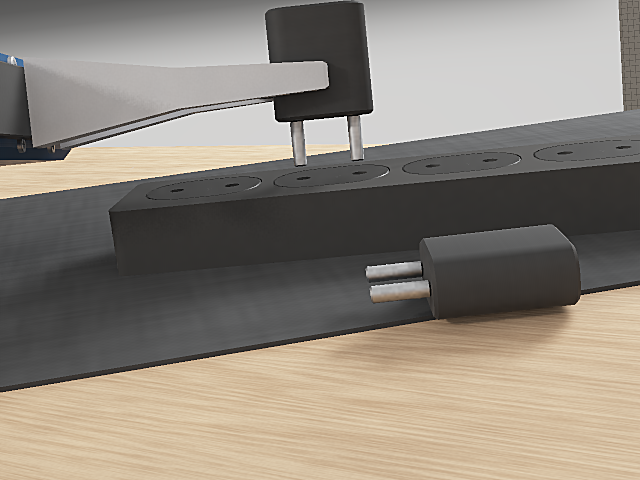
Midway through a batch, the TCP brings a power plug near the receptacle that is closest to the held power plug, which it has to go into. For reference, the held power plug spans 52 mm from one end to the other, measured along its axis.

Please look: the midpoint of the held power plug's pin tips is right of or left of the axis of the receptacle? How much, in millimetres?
Left, 0.3 mm

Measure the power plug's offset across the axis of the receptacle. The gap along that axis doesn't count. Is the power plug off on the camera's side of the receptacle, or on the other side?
the camera's side

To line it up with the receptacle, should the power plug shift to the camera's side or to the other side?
the other side

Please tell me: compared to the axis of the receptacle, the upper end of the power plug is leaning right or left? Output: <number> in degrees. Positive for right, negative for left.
+0.7

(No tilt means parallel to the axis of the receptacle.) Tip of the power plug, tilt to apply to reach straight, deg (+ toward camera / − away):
-9.8°

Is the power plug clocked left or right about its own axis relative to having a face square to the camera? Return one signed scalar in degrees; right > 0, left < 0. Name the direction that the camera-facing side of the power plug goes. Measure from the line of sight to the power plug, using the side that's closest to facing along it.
-1.7

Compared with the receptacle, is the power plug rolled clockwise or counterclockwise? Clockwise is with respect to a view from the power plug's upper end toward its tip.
Counterclockwise

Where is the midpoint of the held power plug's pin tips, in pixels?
(329, 163)

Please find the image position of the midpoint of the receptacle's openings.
(331, 175)

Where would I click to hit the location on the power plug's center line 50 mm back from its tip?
(314, 12)

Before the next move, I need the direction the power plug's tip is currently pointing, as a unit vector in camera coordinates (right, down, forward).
[0.10, 0.99, 0.07]

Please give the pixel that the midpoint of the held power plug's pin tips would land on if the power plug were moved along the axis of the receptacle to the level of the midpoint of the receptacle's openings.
(330, 177)

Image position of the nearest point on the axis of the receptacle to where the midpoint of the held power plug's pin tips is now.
(329, 162)
